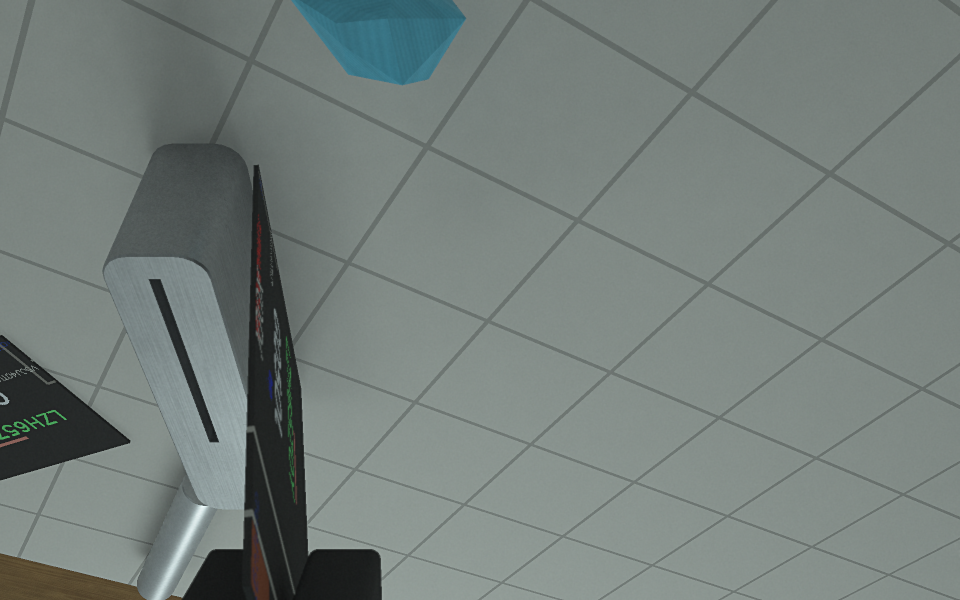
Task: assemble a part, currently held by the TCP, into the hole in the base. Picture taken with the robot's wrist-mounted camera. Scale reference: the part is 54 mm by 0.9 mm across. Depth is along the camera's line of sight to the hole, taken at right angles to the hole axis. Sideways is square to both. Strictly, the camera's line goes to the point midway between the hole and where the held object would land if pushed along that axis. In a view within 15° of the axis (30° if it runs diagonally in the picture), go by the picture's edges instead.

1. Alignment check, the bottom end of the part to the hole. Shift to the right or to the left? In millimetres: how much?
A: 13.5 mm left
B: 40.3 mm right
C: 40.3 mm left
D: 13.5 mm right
A
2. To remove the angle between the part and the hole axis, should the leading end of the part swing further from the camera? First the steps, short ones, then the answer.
Leading end at (279, 287)
50 mm back along its center line: (283, 485)
If it were straight, that would be at (227, 515)
The difference has a component of 33.0 px nearer to the camera
At about 3.55 px/mm, that's 33.0 / 3.55 = 9.3 mm
Its tail end leans asin(9.3 / 50) = 11° that way, so its leading end points further from the camera
=> no
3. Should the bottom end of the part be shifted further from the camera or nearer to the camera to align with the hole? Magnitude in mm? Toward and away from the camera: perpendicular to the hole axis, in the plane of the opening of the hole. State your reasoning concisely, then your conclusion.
Leading end at (279, 287), hole at (187, 368)
Gap along the axis ≈ 4.5 mm
Pushed straight in, it lands at (283, 271)
Its miss has a component of 117.4 px nearer to the camera
Scale that way ≈ 3.16 px/mm
Offset = 117.4 / 3.16 = 37.2 mm
=> 37.2 mm further
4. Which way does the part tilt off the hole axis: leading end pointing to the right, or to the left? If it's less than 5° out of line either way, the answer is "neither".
left
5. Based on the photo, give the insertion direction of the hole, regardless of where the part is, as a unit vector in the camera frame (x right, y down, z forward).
[0.00, -0.71, 0.70]
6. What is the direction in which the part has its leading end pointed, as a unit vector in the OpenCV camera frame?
[-0.19, -0.60, 0.78]
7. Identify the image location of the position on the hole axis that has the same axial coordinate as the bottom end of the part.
(182, 384)
